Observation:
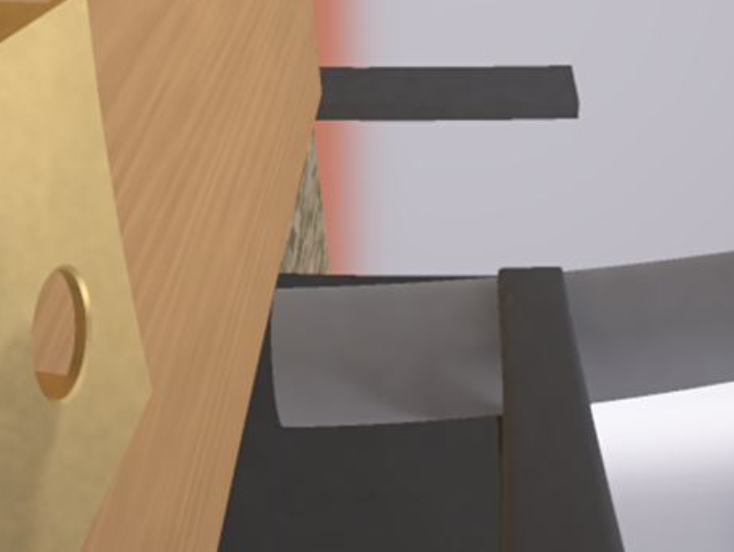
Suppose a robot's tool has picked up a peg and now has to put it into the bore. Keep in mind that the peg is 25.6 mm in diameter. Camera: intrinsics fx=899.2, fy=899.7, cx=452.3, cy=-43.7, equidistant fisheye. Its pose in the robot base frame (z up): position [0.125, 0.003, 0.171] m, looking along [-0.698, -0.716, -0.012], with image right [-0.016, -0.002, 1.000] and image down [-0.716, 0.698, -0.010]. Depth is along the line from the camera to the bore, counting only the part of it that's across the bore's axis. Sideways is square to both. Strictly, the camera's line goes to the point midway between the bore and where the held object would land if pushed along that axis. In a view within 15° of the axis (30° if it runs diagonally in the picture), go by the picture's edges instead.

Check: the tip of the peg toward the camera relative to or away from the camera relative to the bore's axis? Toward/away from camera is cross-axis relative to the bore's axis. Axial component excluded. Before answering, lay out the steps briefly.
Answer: Tip at x=280, y=357, bore at x=63, y=335
Gap along the axis ≈ 43.2 mm
Pushed straight in, it lands at x=61, y=338
Its miss has a component of 2.4 px toward the camera
Scale that way ≈ 2.17 px/mm
Offset = 2.4 / 2.17 = 1.1 mm
=> toward

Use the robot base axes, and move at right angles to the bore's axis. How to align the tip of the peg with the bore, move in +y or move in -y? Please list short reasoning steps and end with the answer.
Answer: Move down in the image ≈ -0.7 mm, along [-0.34, 0.94, 0.00]
Move away from the camera ≈ 1.1 mm, along [-0.94, -0.34, 0.00]
y: -0.7 × 0.94 + 1.1 × -0.34 = -1.0 mm
=> -y

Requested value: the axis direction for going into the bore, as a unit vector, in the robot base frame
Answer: [0.00, 0.00, -1.00]

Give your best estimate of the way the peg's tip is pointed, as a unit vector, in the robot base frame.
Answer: [0.06, 0.10, -0.99]

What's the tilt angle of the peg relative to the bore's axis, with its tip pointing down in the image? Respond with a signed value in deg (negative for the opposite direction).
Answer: +4

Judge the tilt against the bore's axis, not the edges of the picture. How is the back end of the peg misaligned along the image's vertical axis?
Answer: Tilted up

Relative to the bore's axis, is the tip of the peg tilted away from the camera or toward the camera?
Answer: toward

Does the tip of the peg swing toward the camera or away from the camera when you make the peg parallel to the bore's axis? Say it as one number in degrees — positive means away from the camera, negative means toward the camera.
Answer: +5

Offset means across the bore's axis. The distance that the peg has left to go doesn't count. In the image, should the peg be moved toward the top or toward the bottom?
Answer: Top

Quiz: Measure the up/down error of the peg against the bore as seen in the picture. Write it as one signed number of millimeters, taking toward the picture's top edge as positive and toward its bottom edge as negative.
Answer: -0.7 mm

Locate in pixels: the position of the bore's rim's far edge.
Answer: x=90, y=338

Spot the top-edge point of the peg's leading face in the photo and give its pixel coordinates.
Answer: x=277, y=289

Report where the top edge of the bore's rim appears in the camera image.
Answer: x=68, y=269

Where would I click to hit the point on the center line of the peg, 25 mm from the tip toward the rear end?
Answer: x=419, y=351

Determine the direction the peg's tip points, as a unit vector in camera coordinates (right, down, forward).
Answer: [-0.99, 0.04, -0.10]

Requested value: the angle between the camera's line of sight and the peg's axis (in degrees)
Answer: 84 degrees
